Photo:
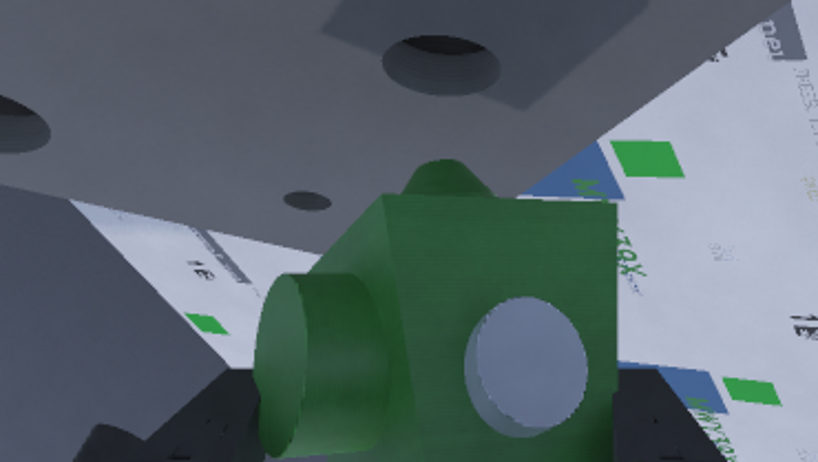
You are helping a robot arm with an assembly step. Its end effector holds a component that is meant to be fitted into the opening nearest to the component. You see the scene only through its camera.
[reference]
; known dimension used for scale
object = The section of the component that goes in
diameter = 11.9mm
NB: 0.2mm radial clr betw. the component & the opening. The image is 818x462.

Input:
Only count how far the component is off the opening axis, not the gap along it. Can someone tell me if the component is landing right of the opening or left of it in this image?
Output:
It's landing right of it.
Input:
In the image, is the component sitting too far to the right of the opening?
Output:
Yes
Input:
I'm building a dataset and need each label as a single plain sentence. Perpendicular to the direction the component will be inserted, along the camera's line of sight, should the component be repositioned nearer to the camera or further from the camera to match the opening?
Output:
It should be repositioned nearer to the camera.
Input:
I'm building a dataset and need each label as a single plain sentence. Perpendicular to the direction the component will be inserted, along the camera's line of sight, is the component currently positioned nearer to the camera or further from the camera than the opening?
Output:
It is positioned further from the camera.
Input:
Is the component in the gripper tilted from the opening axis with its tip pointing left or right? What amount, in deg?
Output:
12 deg left
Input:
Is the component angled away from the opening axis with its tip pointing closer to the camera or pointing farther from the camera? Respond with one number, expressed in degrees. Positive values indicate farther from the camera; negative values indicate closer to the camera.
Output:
-2
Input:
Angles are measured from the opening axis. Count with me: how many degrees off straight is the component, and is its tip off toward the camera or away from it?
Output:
2 degrees, toward the camera.
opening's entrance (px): (441, 67)
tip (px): (439, 169)
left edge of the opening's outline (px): (381, 61)
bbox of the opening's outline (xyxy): [381, 35, 501, 96]
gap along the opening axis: 9 mm
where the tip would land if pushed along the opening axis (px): (448, 87)
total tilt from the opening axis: 12 deg
